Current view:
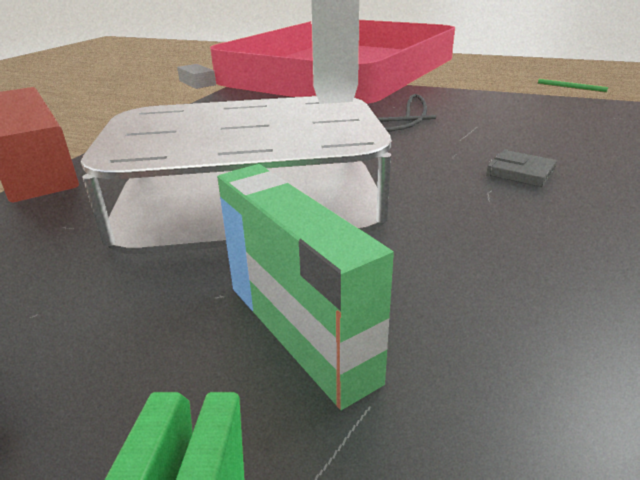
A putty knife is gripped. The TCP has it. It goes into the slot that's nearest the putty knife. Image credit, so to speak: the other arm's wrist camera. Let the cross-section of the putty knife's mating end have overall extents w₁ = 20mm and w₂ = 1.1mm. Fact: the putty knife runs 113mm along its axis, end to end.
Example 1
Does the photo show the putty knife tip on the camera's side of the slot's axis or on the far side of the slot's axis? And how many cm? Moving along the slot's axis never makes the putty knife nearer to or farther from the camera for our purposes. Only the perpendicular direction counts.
0.0 cm

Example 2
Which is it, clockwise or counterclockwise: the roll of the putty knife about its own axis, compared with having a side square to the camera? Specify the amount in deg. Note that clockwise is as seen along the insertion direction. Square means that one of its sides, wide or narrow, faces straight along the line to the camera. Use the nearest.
Counterclockwise, 9°

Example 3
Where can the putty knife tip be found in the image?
(335, 102)

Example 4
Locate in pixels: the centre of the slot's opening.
(336, 121)

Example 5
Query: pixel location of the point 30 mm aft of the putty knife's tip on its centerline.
(335, 32)

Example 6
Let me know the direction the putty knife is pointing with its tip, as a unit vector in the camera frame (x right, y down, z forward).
[0.02, 0.85, 0.52]

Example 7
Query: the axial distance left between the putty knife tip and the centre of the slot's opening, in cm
0.9 cm

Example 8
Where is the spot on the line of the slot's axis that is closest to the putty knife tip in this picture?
(335, 102)

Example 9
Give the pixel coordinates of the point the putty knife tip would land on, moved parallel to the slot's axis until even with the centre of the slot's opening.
(336, 121)
